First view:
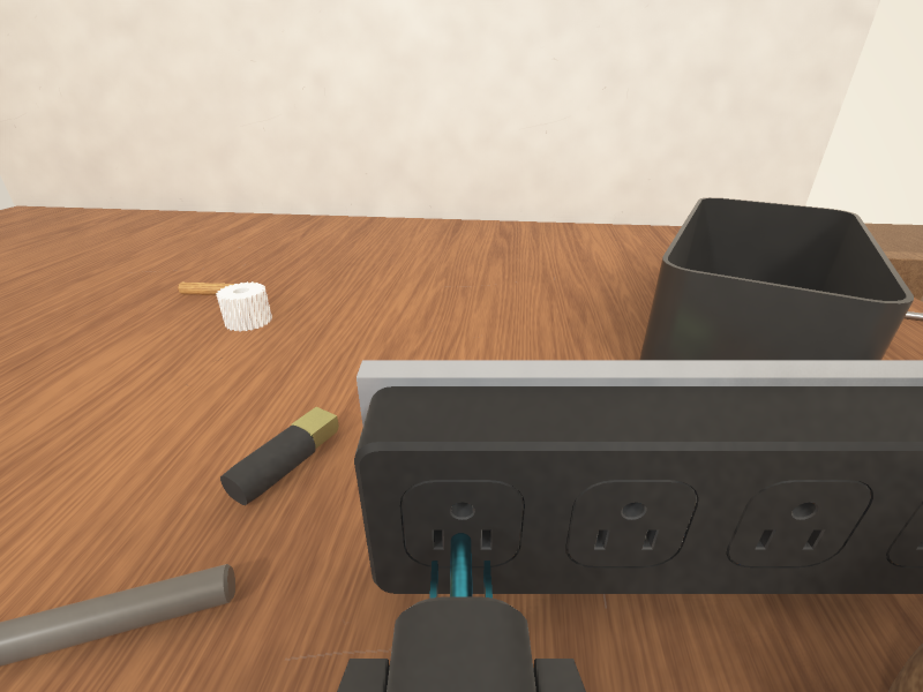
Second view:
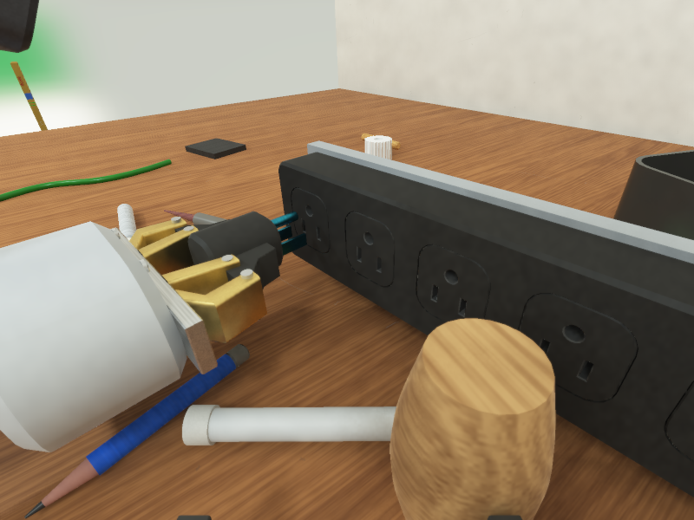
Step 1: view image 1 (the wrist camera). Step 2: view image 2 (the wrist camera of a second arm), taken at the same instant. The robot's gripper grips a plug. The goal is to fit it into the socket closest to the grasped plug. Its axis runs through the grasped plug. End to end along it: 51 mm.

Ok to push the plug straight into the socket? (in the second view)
Yes. It's lined up and straight, so push it straight in.
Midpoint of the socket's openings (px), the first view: (462, 526)
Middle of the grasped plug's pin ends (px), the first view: (461, 554)
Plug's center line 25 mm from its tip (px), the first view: (461, 668)
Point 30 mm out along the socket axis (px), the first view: (462, 653)
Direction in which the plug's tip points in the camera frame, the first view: [0.00, -0.49, 0.87]
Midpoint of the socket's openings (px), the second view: (309, 221)
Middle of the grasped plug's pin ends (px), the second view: (297, 225)
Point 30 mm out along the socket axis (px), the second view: (260, 241)
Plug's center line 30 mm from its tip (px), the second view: (245, 247)
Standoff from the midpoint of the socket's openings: 7.9 mm
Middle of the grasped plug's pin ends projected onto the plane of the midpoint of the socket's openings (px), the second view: (309, 220)
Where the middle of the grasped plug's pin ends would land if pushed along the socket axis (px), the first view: (461, 526)
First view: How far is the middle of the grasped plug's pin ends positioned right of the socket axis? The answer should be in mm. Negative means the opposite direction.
-0.3
